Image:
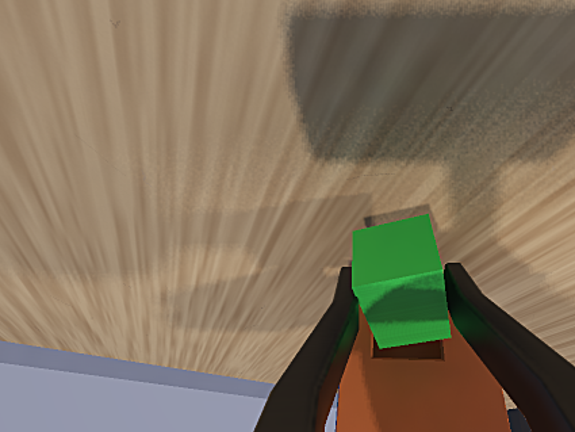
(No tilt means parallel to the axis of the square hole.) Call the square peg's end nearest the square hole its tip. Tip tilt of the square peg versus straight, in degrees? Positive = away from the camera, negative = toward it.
-6°

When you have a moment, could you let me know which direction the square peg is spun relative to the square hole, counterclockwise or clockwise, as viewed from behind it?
Counterclockwise

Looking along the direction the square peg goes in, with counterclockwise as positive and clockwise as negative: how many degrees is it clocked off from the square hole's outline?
4°

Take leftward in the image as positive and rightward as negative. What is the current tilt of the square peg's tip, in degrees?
-17°

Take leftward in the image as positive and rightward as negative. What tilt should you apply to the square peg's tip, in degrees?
17°

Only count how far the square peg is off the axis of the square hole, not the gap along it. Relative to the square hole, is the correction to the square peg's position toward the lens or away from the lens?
Toward the lens

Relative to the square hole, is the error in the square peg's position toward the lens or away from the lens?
Away from the lens

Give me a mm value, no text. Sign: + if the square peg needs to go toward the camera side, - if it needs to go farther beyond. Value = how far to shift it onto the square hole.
1.7
